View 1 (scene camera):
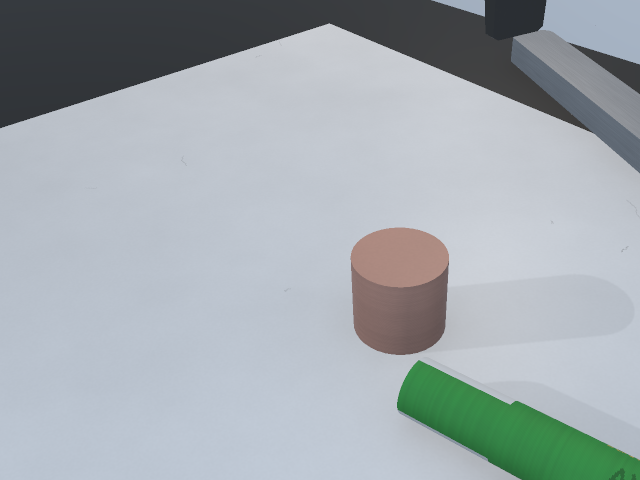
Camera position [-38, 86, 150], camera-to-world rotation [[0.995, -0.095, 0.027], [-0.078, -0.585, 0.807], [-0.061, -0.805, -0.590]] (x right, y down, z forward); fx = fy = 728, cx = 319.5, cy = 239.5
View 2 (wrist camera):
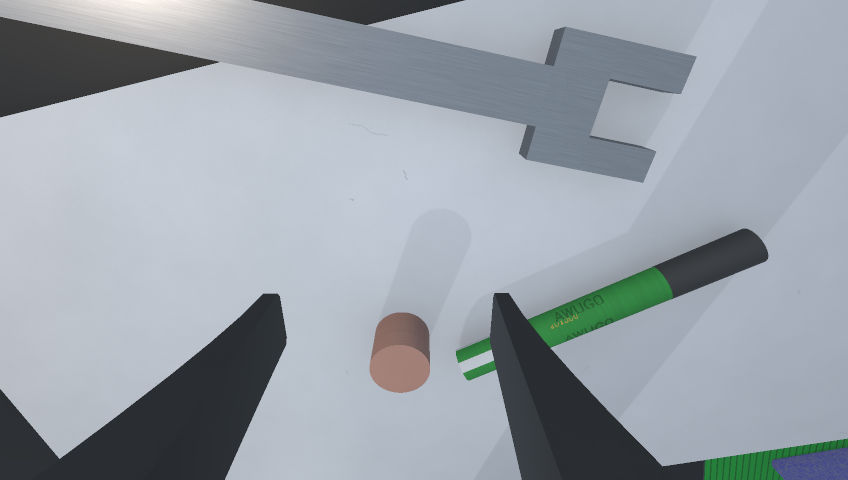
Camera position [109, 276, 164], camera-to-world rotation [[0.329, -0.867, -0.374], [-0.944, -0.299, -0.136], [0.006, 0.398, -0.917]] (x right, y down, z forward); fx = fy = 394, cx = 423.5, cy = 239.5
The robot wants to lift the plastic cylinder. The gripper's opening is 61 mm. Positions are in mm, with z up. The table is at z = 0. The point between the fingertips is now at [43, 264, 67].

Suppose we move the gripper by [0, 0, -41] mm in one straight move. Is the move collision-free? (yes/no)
yes

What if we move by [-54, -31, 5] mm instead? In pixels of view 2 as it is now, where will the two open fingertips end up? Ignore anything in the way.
[336, 475] and [513, 474]

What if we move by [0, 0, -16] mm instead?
[298, 289] and [483, 289]

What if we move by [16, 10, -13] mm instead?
[275, 242] and [476, 242]

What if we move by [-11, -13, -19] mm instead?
[332, 320] and [506, 320]

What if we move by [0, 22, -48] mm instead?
[267, 232] and [421, 231]

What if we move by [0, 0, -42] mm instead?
[317, 254] and [473, 254]

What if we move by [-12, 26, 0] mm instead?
[186, 326] and [393, 325]
